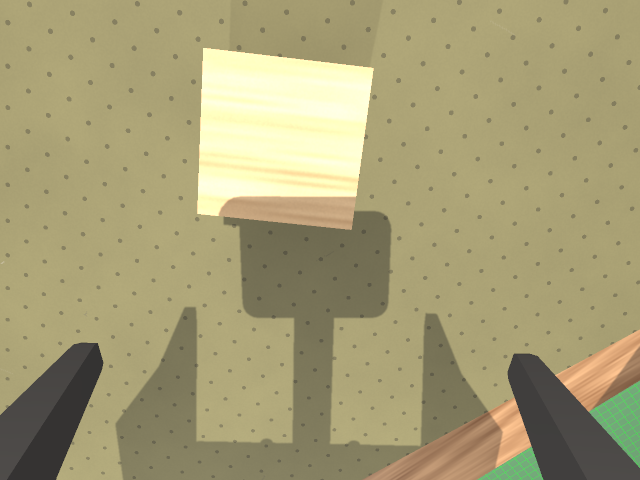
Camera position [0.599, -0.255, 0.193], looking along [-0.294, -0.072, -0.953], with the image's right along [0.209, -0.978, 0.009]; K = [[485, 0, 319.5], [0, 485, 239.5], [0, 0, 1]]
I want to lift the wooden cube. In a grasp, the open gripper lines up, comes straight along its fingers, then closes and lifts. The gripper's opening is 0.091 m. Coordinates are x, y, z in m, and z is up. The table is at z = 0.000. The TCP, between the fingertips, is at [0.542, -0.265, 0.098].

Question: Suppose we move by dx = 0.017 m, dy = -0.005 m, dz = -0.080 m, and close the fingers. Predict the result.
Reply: It slips out as the fingers close.

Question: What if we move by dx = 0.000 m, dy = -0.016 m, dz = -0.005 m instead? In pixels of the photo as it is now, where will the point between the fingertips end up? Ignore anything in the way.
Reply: [376, 359]
